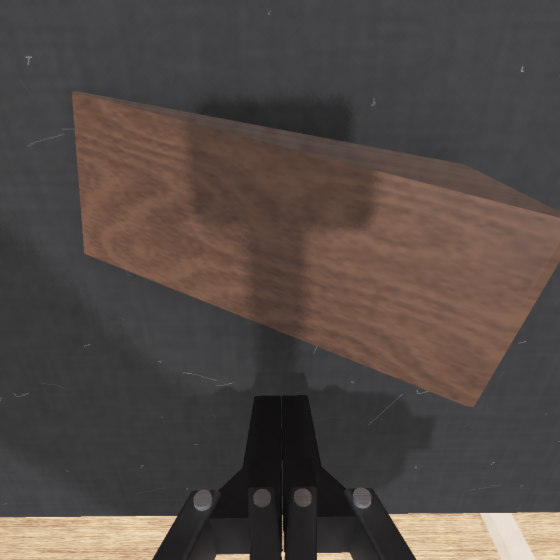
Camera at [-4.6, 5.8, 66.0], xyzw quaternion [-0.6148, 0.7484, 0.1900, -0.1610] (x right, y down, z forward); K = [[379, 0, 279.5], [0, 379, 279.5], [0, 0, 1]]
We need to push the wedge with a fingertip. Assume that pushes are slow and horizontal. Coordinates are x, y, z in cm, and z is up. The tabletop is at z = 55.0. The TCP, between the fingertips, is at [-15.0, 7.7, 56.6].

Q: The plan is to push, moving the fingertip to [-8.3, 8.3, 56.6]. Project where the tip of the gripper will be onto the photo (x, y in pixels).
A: [212, 244]

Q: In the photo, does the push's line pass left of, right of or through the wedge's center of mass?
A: Left of it

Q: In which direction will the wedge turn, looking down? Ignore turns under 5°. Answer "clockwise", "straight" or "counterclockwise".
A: clockwise

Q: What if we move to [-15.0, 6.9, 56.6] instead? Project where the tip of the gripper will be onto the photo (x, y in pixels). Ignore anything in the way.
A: [304, 409]

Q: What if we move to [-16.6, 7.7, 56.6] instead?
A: [289, 442]

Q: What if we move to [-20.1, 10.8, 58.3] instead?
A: [229, 551]
